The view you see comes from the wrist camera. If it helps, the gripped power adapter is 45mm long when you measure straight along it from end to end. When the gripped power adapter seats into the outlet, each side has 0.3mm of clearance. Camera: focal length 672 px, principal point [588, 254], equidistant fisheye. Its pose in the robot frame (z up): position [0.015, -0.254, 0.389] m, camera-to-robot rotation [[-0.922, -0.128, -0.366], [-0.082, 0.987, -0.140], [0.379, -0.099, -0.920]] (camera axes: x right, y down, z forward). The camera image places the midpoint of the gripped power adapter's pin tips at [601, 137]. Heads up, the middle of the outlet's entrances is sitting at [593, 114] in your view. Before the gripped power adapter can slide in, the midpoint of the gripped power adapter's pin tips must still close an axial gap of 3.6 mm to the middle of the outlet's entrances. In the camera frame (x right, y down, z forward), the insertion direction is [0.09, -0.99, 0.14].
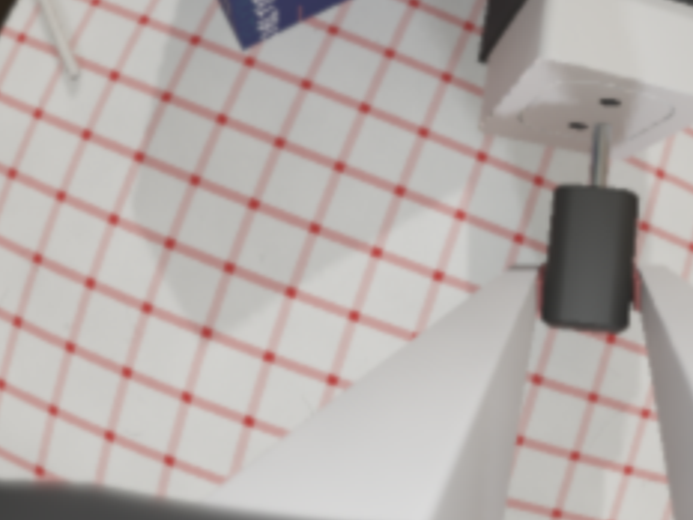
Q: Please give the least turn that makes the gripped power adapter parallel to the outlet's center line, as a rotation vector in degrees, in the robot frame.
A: [0, 0, 0]

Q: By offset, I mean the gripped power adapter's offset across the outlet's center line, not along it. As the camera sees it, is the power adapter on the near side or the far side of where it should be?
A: the far side

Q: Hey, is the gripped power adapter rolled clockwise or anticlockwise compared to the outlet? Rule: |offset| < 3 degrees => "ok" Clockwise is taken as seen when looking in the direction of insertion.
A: anticlockwise

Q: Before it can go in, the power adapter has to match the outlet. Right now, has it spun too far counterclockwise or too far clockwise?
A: counterclockwise

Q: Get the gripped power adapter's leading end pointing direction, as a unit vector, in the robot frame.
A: [-0.01, -1.00, 0.00]

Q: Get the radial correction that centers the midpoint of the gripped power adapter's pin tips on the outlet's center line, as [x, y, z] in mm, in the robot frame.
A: [4.3, 0.0, 3.9]

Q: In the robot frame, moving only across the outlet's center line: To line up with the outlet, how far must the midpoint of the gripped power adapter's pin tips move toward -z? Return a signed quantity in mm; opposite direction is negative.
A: -4
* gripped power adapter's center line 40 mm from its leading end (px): [586, 308]
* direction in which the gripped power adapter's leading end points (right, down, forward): [0.09, -0.99, 0.14]
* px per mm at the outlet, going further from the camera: 1.5
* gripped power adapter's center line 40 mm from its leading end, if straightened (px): [586, 308]
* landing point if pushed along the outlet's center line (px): [603, 123]
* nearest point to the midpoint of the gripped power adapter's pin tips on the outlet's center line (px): [591, 129]
